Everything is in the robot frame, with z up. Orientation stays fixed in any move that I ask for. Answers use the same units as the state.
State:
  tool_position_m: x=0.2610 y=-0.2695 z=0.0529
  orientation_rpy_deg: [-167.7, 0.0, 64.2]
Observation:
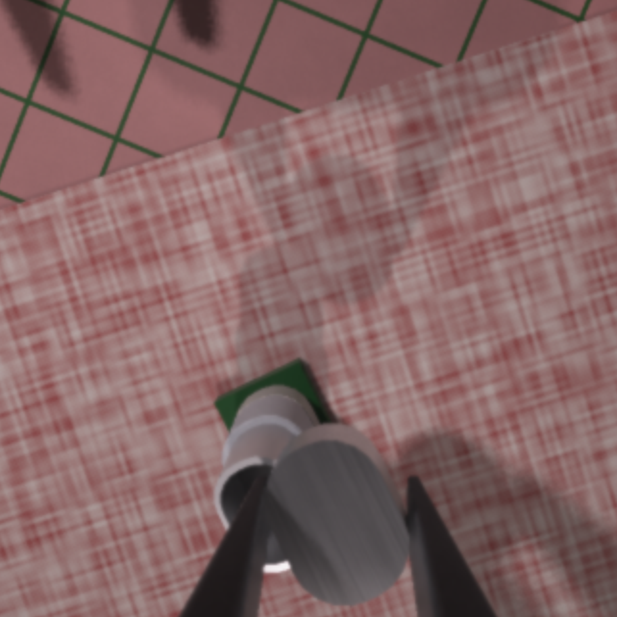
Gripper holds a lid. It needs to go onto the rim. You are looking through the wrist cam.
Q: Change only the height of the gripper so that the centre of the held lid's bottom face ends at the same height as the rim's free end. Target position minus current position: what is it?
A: x=0.0000 y=0.0000 z=-0.0064
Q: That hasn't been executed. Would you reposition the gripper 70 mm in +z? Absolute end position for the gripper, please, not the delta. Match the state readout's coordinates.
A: x=0.2610 y=-0.2695 z=0.1229
